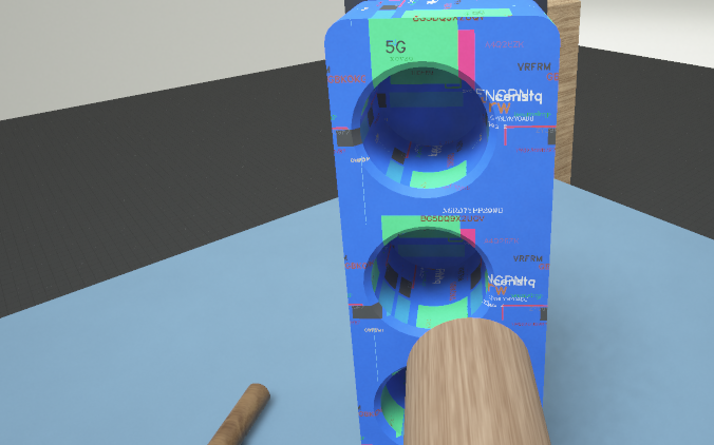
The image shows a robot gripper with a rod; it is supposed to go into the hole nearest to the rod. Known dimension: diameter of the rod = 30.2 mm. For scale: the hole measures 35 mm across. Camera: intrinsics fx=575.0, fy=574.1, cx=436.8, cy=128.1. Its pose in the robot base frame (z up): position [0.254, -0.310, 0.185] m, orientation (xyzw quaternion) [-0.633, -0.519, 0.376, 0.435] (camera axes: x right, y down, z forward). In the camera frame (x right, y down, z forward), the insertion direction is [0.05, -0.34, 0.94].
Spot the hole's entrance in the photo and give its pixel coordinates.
(429, 284)
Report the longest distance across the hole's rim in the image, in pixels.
118
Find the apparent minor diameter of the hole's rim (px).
100
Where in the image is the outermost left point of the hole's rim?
(370, 281)
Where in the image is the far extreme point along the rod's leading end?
(465, 416)
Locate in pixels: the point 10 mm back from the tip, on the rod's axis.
(471, 401)
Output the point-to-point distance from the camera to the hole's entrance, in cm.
17.6 cm
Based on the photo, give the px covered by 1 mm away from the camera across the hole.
2.9
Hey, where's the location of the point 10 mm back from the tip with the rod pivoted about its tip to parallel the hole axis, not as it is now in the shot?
(468, 401)
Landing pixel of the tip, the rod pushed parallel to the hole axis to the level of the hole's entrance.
(468, 288)
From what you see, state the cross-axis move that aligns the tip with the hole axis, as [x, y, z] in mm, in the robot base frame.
[-2.6, -11.1, 1.4]
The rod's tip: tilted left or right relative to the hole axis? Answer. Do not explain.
left
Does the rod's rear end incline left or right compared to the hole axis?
right
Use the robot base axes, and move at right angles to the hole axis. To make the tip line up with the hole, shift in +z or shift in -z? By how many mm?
1.4 mm +z
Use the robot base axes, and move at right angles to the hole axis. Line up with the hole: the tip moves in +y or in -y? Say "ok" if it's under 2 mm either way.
-y
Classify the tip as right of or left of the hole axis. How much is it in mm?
11.5 mm right
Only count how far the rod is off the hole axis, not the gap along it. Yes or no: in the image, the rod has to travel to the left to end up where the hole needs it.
Yes
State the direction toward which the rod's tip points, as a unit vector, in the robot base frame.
[-0.99, 0.16, 0.00]
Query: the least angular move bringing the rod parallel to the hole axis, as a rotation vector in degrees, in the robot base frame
[0, 0, -4]
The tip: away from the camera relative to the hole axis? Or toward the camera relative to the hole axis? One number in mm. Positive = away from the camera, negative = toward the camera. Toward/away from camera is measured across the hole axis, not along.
0.8
